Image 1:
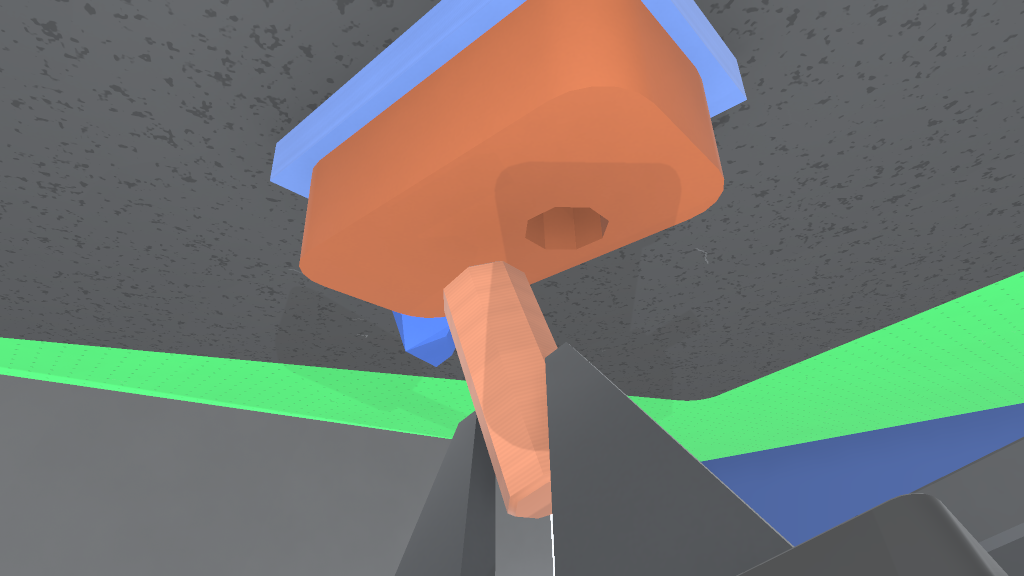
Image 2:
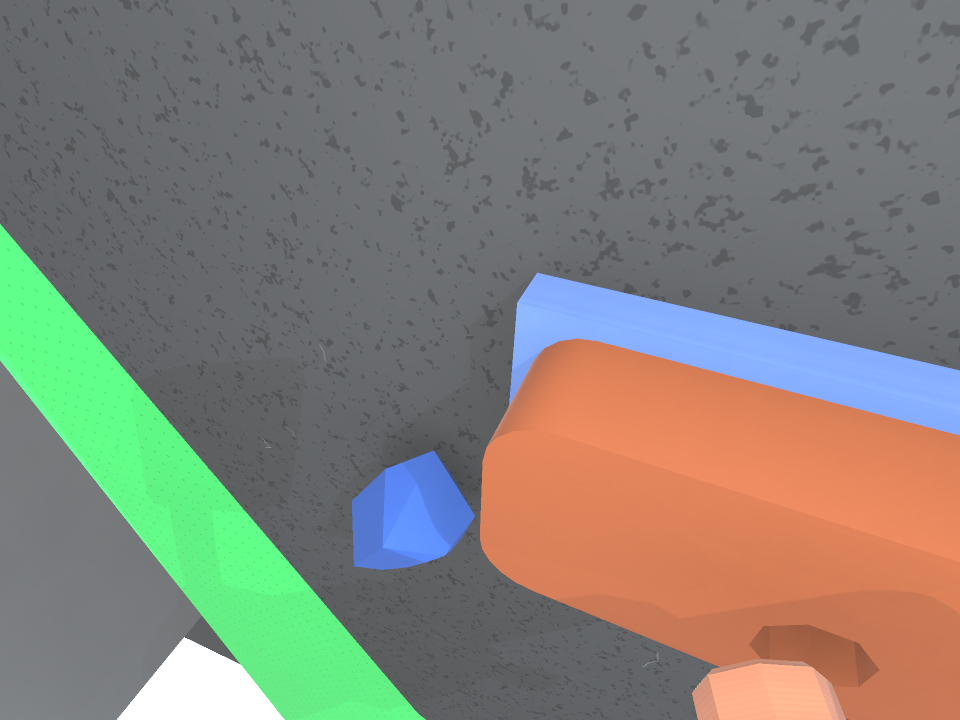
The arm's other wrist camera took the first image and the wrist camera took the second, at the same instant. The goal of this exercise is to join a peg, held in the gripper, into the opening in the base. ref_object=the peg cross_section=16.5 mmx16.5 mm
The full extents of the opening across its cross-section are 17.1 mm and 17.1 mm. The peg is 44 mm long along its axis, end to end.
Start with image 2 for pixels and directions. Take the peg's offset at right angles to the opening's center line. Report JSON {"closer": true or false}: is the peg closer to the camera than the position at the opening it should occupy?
{"closer": true}
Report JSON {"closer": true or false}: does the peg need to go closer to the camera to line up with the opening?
{"closer": false}
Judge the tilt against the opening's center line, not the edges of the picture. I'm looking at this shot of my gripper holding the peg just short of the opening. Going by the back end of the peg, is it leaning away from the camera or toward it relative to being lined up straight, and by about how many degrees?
Away from the camera, 8°
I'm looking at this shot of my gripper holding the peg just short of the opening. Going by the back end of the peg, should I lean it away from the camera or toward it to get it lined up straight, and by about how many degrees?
Toward the camera, 8°
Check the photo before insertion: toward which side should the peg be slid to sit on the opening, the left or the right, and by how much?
The right, 7 mm
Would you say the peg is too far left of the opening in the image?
Yes
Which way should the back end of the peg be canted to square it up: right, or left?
It should be canted left.
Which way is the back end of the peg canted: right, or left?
It's canted right.
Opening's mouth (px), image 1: [566, 229]
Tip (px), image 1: [482, 288]
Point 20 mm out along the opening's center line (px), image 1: [573, 315]
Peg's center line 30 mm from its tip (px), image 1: [531, 418]
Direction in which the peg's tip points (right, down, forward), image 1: [-0.31, -0.74, 0.60]
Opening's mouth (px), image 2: [810, 656]
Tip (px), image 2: [757, 680]
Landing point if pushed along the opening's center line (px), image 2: [759, 588]
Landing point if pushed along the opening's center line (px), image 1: [482, 227]
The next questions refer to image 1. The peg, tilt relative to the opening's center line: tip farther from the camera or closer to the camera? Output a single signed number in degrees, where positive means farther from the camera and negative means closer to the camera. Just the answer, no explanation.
13
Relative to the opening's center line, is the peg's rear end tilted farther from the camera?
No
